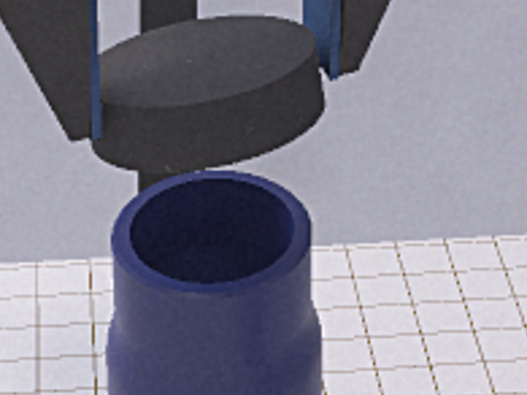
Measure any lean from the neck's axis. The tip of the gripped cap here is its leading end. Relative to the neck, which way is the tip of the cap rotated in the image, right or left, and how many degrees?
Right, 7.8 degrees
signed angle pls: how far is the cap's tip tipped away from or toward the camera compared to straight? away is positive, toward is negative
-14.1°
